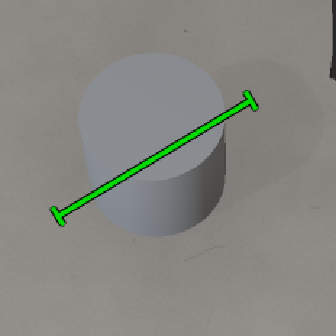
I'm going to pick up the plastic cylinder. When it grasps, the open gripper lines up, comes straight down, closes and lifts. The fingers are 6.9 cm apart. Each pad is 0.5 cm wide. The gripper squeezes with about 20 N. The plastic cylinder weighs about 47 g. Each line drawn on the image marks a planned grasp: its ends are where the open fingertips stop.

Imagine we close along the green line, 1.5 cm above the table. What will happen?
It's held firmly, and lifts cleanly.
